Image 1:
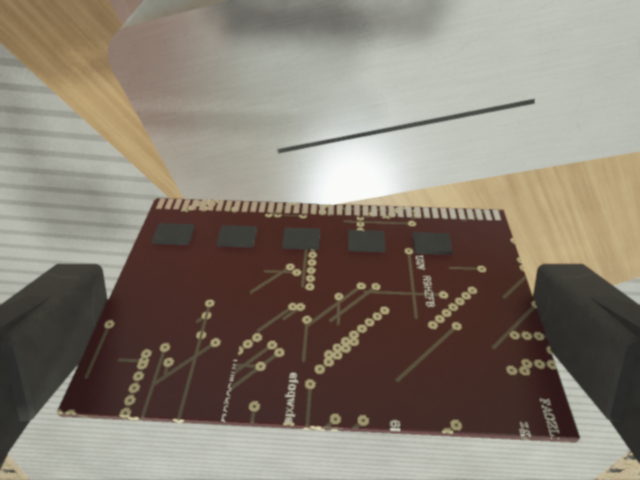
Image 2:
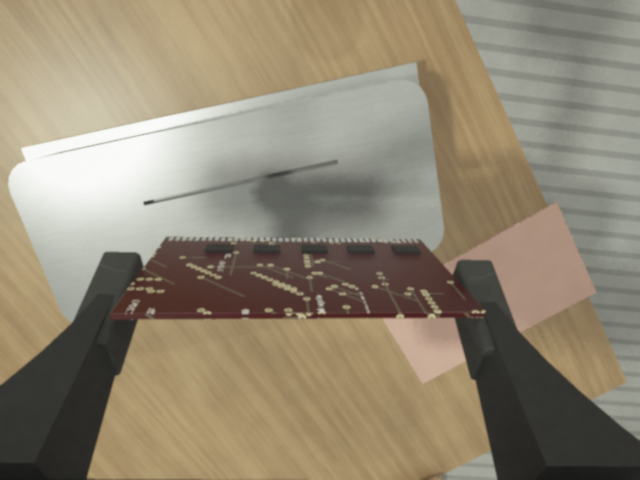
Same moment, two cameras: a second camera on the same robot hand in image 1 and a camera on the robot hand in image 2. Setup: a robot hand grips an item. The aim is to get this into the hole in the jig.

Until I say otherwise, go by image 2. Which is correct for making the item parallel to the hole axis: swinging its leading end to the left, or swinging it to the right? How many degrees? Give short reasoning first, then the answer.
Leading end at [295, 240]
50 mm back along its center line: [303, 308]
If it were straight, that would be at [297, 309]
The difference has a component of 5.5 px to the right
At about 4.43 px/mm, that's 5.5 / 4.43 = 1.2 mm
Its back end leans asin(1.2 / 50) = 1° that way, so its leading end points to the left
Final answer: 1 deg right
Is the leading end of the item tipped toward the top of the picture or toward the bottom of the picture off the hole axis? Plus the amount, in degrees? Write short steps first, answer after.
Leading end at [295, 240]
50 mm back along its center line: [303, 308]
If it were straight, that would be at [297, 309]
The difference has a component of 1.3 px toward the top of the picture
At about 4.0 px/mm, that's 1.3 / 4.0 = 0.3 mm
Its back end leans asin(0.3 / 50) = 0° that way
Final answer: 0 deg
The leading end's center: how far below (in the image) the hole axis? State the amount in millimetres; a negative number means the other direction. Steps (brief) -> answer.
Leading end at [295, 240], hole at [240, 182]
Gap along the axis ≈ 49.3 mm
Pushed straight in, it lands at [294, 203]
Its miss has a component of 21.1 px toward the bottom of the picture
Scale that way ≈ 2.35 px/mm
Offset = 21.1 / 2.35 = 9.0 mm
Final answer: 9.0
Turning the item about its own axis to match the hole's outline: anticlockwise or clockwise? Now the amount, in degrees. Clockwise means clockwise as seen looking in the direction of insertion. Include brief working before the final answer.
Across its leading end, its midline runs from [172, 238] to [414, 241]
Matched to the hole, that would run from [177, 266] to [413, 213]
So it's rolled about 14° clockwise
Final answer: 14 deg anticlockwise
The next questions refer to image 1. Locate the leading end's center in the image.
[327, 205]
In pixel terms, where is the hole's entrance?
[399, 127]
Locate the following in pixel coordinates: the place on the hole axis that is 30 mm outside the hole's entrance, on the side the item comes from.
[409, 184]
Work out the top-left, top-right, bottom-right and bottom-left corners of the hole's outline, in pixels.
[281, 148], [529, 99], [529, 104], [282, 152]
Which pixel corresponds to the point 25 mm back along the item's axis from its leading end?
[322, 286]
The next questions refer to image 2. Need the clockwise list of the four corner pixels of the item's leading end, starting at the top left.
[172, 236], [414, 238], [413, 243], [172, 241]
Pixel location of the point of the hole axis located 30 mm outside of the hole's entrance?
[231, 199]
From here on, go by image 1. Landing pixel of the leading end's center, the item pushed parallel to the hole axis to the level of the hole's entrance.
[329, 103]
